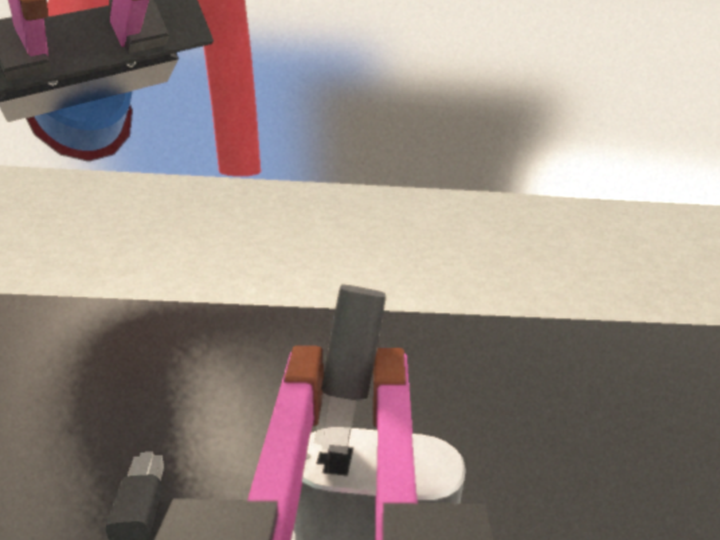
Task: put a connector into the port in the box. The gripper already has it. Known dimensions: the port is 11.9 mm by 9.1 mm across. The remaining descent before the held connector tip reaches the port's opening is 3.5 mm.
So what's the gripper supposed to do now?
Tilt the connector's rear end 9° left and 16° towards the camera, pivoting on its leading end. Roll it 5° clockwise, as seen from its rear end. Shift the connector 1 mm right and 2 mm towards the camera. Then push it straight in.
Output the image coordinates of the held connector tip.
(335, 443)
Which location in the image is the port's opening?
(338, 459)
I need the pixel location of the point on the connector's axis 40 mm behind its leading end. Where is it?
(362, 295)
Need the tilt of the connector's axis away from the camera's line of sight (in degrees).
68°
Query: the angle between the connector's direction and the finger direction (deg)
107°
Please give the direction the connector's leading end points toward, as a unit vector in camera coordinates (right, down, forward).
[-0.19, 0.95, 0.23]
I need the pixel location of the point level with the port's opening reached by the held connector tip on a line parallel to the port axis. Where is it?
(335, 453)
